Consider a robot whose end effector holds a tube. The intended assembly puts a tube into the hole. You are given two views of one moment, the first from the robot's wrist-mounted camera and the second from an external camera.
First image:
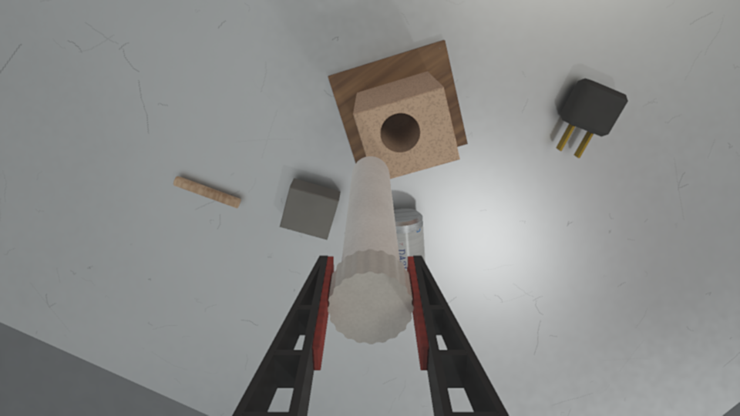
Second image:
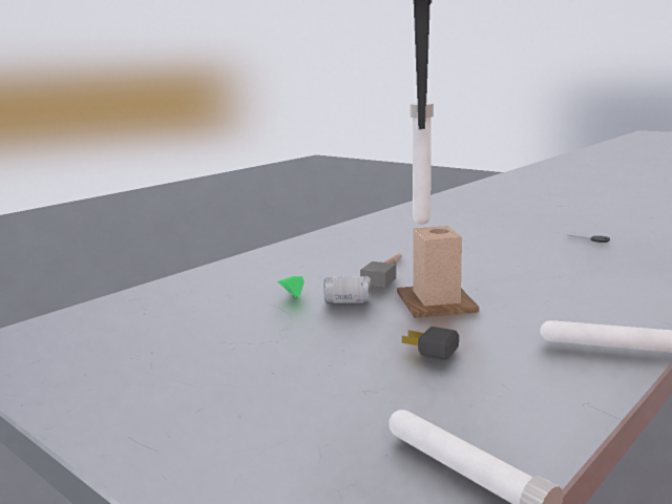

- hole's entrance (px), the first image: (400, 133)
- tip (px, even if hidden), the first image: (370, 169)
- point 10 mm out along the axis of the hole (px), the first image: (401, 138)
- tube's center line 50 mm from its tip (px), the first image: (370, 209)
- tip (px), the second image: (421, 224)
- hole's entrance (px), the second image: (439, 231)
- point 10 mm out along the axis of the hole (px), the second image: (439, 221)
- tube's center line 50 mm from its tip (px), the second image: (421, 173)
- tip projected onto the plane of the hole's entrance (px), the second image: (421, 227)
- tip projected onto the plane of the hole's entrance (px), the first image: (370, 167)

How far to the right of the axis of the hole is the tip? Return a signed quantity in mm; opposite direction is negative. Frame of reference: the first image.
-15.9

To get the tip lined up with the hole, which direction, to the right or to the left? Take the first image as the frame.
right

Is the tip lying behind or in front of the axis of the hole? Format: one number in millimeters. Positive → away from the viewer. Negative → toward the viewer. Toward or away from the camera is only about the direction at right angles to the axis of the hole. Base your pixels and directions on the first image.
15.1

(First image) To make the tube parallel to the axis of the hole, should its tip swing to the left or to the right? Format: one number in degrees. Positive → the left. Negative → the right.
0.0

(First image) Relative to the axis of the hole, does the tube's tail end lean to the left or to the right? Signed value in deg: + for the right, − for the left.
0.0
